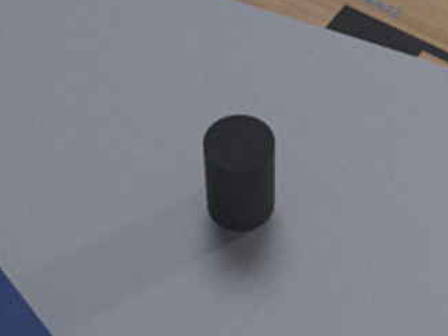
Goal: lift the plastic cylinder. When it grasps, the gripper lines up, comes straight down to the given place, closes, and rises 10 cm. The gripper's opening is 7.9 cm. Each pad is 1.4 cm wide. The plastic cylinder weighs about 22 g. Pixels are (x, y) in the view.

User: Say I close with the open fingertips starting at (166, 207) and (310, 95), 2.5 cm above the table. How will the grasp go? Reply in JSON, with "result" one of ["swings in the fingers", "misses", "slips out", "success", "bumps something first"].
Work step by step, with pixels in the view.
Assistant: Way in: clear.
The fingers overlap it by 1.5 cm from their tips.
Width at the pads: 2.7 cm
Once gripped, the pads press on it head-on.
Weight: about 22 g
Center of mass: (239, 173), 0.6 cm horizontally from the middle of where it's gripped
The pads can hold that.
Answer: {"result": "success"}
